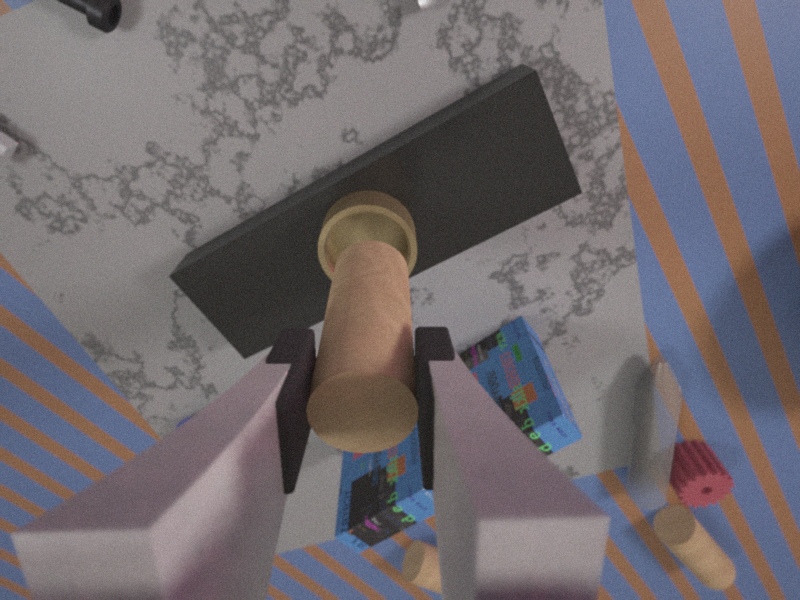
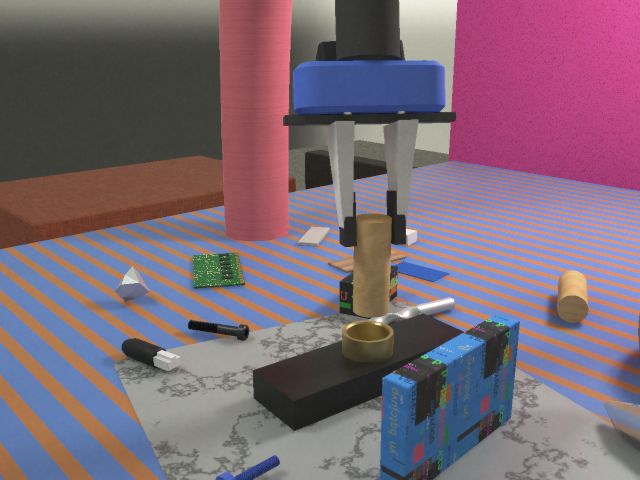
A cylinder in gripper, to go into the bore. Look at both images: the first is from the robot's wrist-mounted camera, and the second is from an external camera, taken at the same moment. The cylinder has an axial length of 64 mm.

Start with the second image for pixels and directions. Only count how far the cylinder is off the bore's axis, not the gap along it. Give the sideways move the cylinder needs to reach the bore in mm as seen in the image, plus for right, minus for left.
-1.9 mm

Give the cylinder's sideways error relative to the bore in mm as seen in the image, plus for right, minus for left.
+1.9 mm

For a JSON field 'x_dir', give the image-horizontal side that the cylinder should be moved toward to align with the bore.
left
